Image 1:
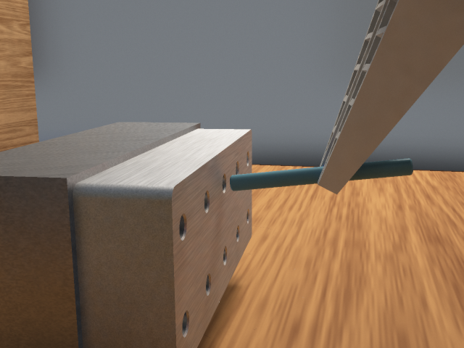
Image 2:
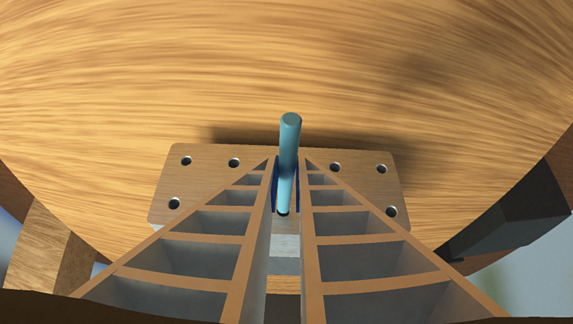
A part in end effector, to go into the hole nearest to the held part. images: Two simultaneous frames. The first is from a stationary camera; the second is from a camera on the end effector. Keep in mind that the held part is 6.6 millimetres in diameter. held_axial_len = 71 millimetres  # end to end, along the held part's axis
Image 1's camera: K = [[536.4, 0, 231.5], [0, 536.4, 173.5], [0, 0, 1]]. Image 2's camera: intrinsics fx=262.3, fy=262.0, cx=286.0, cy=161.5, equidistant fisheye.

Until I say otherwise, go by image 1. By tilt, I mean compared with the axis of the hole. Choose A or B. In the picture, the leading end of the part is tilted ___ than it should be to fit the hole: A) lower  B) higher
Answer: A
